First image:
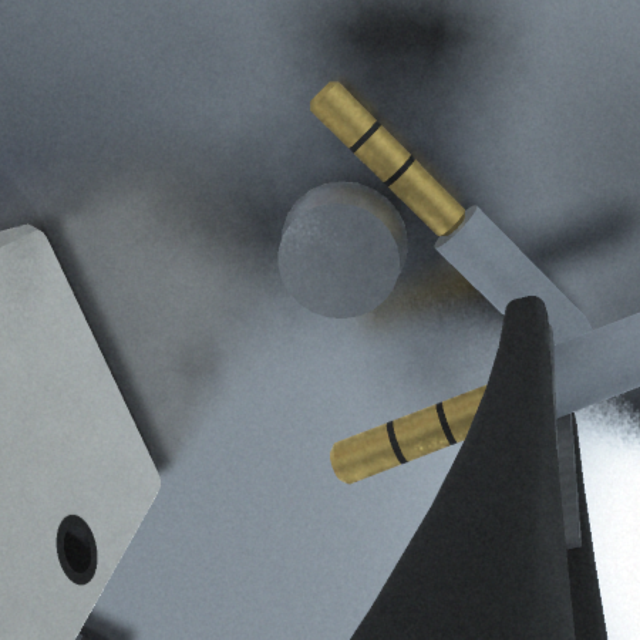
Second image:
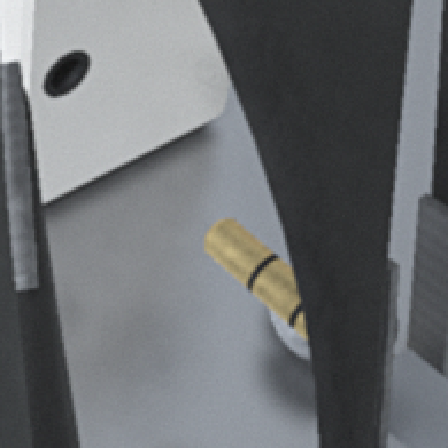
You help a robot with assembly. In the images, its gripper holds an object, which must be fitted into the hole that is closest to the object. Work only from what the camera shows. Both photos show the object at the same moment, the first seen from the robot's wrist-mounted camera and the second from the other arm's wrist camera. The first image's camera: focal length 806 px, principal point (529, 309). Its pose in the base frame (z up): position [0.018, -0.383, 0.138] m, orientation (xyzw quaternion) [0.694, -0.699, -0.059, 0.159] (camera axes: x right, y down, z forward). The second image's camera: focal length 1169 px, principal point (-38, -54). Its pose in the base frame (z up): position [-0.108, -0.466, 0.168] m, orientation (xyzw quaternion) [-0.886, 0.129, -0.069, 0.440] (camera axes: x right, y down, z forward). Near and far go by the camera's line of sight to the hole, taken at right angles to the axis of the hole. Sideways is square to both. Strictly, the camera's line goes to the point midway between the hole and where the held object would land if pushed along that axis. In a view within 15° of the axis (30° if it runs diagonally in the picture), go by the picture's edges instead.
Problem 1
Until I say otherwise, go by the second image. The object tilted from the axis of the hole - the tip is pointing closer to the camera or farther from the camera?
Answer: Closer
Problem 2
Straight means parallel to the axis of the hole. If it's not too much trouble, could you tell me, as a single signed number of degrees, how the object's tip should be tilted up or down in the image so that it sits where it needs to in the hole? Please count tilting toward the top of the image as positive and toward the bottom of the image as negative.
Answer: +4°
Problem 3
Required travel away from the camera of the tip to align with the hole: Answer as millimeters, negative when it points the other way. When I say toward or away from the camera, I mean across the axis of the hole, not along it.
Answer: -1.6
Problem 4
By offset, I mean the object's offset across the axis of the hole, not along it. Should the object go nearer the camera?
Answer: Yes
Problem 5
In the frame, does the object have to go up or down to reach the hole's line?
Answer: It has to go up in the frame.
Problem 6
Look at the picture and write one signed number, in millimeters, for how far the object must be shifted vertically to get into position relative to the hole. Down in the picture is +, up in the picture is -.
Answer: -1.1 mm
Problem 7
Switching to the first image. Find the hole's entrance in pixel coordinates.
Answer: (77, 549)
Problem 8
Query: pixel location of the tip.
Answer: (336, 465)
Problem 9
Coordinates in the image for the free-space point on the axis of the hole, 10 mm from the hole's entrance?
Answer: (148, 528)
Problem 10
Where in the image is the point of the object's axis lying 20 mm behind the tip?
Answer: (466, 415)
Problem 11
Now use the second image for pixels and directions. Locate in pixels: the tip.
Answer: (215, 231)
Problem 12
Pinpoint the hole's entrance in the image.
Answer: (66, 74)
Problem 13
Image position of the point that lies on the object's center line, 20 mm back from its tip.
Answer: (324, 325)
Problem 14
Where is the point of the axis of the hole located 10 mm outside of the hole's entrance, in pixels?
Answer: (103, 110)
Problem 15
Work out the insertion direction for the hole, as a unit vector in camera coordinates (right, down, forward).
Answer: [-0.53, -0.51, 0.67]
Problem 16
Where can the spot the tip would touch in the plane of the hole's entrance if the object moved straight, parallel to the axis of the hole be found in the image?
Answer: (66, 82)
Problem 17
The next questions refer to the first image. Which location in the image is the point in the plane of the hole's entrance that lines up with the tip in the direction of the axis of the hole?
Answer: (82, 541)
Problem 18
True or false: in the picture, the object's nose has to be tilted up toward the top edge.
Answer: True
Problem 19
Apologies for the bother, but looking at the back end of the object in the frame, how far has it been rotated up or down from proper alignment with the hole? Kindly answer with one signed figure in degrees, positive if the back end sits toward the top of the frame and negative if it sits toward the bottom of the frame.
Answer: +4°
